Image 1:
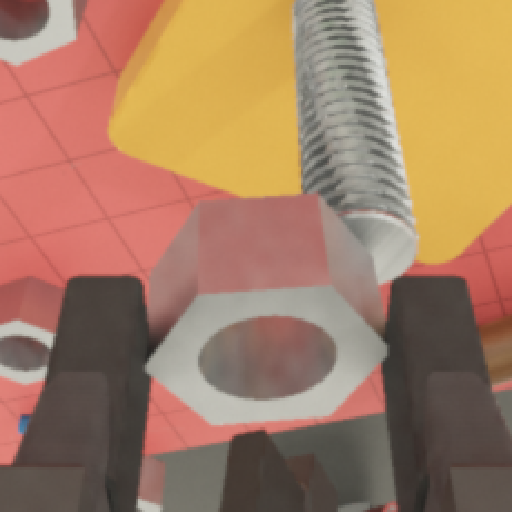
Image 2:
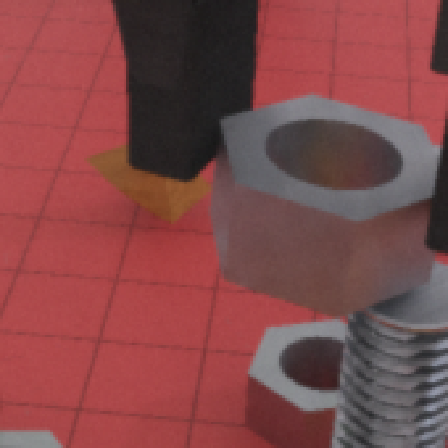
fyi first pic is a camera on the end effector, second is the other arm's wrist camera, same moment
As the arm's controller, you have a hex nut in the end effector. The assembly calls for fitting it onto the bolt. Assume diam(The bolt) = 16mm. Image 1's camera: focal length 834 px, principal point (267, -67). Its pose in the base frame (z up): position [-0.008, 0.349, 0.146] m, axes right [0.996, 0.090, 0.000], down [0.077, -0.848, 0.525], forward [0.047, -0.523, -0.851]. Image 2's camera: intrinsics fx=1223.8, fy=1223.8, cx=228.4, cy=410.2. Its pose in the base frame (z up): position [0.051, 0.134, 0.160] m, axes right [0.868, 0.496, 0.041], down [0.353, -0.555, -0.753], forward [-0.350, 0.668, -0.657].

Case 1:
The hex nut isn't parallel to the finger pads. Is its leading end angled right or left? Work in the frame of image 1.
left
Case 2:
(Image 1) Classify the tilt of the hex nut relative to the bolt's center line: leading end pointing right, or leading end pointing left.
left
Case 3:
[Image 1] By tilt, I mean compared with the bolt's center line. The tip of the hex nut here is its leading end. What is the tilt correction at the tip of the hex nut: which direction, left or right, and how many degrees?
Right, 4°
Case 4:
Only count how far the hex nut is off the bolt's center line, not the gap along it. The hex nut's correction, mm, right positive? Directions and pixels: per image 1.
13.3 mm
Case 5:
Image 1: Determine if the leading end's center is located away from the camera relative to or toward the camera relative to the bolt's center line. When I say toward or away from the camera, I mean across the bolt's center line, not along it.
toward
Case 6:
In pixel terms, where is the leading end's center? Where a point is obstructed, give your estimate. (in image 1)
(261, 262)
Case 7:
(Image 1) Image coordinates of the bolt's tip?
(361, 253)
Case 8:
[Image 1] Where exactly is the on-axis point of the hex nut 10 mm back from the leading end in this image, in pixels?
(266, 331)
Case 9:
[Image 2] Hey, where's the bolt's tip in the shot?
(415, 289)
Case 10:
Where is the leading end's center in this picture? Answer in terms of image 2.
(316, 248)
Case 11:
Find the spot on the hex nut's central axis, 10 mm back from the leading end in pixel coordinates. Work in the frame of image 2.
(328, 179)
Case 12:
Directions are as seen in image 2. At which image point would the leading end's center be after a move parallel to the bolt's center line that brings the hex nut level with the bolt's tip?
(315, 259)
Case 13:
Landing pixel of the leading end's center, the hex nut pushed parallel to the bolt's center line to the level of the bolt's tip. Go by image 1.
(261, 252)
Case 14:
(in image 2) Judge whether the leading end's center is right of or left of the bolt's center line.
left
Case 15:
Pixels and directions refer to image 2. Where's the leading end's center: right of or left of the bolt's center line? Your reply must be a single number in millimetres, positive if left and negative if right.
12.8
